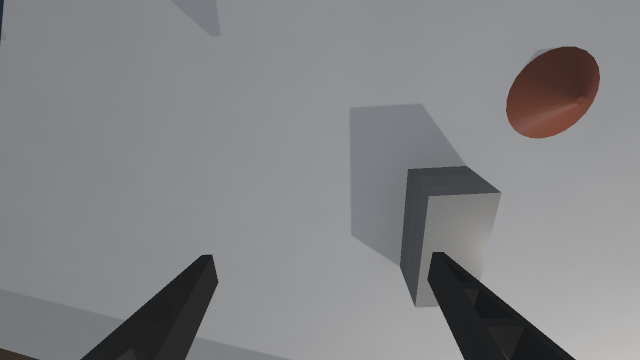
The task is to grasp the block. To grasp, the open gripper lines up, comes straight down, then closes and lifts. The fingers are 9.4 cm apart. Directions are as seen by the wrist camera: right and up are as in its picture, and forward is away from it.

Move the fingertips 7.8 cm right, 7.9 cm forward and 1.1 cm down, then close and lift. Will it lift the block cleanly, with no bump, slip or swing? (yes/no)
yes

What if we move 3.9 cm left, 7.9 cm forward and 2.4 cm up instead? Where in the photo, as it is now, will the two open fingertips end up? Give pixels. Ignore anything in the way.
[202, 201] and [332, 199]

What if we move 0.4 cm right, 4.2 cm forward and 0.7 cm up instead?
[248, 233] and [407, 231]
